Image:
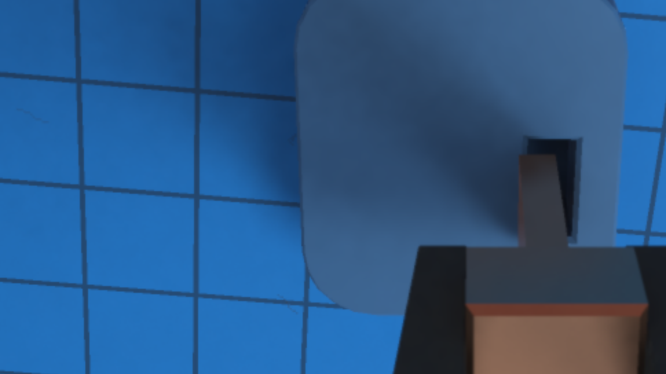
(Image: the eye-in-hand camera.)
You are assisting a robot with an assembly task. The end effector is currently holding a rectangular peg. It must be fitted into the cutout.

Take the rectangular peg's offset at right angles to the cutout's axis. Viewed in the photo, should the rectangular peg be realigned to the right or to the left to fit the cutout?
Right
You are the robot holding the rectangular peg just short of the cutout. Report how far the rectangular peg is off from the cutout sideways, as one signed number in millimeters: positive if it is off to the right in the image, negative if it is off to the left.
-2 mm
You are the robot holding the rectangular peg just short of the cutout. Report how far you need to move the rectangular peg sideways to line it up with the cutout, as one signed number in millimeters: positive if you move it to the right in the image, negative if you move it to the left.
+2 mm
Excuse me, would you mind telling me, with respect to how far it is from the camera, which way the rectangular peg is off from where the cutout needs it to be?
Too far from the camera
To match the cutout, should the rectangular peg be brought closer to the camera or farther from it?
Closer
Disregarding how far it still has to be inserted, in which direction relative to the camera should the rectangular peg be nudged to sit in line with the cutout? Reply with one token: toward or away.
toward
